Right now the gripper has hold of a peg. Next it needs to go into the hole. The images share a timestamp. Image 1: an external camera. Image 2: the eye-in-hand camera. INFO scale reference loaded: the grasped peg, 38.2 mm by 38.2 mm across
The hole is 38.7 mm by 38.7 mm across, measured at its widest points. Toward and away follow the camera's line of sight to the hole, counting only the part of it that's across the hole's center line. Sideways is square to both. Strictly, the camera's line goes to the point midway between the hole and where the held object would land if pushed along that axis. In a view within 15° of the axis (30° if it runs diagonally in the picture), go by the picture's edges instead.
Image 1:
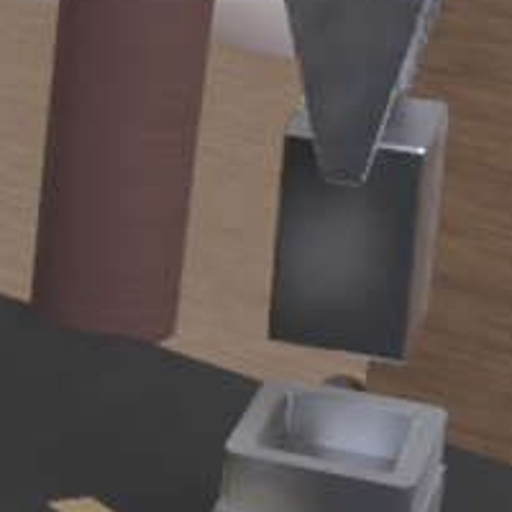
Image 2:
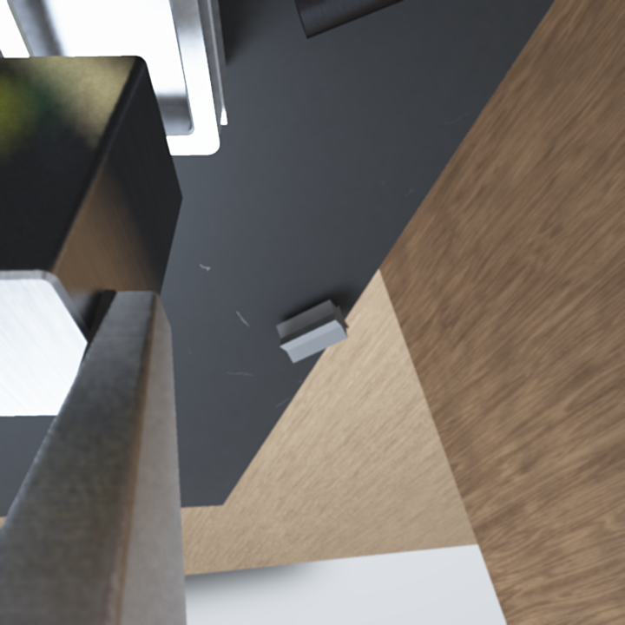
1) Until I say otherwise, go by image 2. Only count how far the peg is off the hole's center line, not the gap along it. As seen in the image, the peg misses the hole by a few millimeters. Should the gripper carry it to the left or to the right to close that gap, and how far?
To the left, 0.6 mm

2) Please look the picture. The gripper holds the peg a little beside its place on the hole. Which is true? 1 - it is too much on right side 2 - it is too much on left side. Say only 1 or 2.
1

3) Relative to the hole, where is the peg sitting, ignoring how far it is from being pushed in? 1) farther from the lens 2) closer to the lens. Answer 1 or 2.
2

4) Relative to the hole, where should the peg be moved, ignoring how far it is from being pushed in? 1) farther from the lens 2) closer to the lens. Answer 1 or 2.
1

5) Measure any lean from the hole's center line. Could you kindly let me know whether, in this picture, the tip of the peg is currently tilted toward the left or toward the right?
The tip is tilted toward the right.

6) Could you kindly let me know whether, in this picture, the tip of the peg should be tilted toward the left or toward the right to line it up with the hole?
The tip should be tilted toward the left.
